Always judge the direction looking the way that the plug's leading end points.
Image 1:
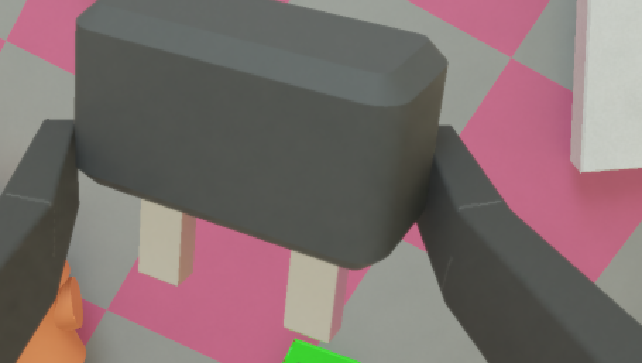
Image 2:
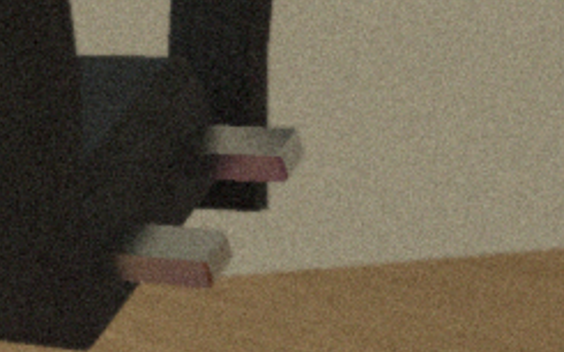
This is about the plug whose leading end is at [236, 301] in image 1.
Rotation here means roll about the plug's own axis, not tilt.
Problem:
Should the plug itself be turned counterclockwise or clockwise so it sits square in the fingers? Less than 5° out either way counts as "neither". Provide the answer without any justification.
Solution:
Counterclockwise
